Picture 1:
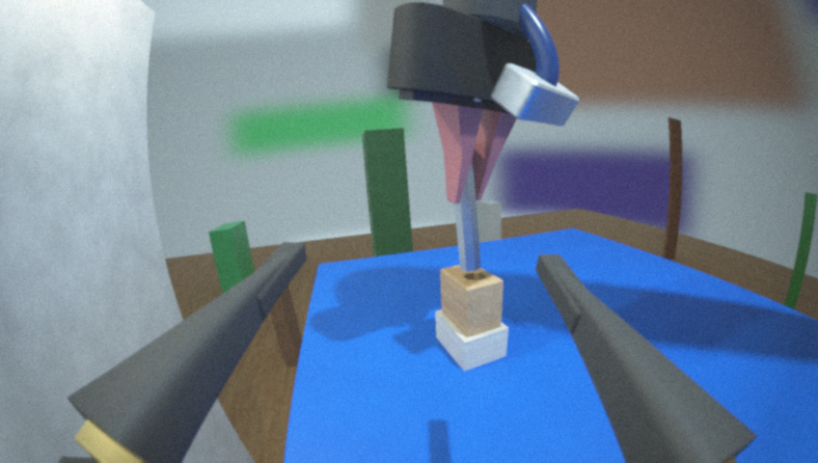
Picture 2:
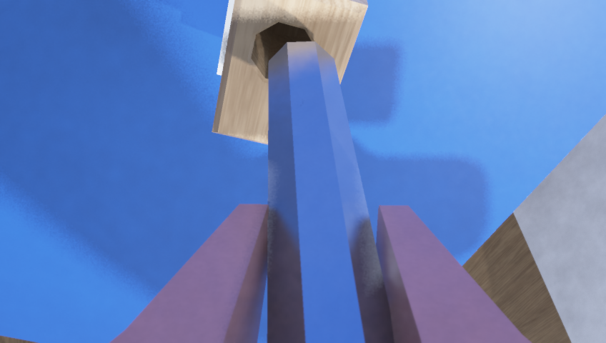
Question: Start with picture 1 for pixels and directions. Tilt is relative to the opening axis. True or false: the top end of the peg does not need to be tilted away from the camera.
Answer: False
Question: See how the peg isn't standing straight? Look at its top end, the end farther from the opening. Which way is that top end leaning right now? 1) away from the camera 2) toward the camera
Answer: 2
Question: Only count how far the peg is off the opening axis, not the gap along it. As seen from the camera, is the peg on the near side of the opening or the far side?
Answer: near
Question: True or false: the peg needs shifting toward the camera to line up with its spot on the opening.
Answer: False
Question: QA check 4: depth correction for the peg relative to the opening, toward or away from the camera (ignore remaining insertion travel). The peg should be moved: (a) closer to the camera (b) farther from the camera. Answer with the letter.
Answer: b
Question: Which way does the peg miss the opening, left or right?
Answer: left
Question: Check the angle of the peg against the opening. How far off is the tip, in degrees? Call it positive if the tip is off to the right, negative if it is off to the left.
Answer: +3.1°
